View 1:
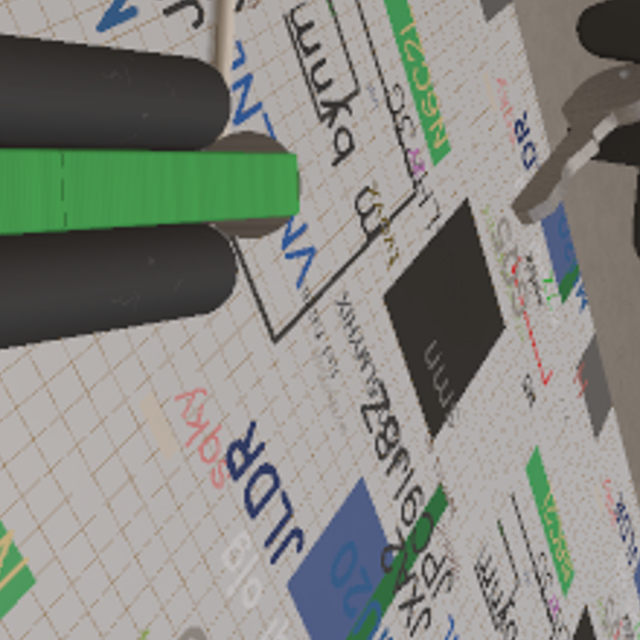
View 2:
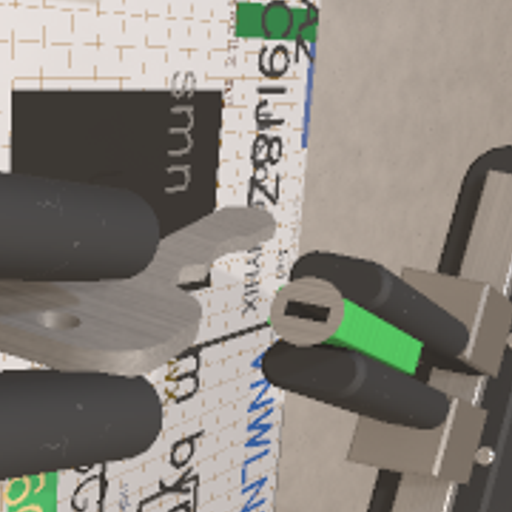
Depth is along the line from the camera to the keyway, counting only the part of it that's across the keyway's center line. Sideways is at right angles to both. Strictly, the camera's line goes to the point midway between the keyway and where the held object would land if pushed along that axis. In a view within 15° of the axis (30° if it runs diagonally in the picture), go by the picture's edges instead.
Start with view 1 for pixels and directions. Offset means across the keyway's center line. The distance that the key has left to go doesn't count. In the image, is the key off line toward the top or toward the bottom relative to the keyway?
Toward the bottom
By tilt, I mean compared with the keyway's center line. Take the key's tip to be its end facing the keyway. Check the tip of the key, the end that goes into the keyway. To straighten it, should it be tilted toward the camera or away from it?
Toward the camera
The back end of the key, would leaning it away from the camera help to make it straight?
Yes
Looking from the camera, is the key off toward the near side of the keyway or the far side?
Near side
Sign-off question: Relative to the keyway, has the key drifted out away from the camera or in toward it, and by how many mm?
In toward the camera, 10.8 mm
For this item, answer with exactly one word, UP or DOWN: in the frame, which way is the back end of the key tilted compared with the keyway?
UP
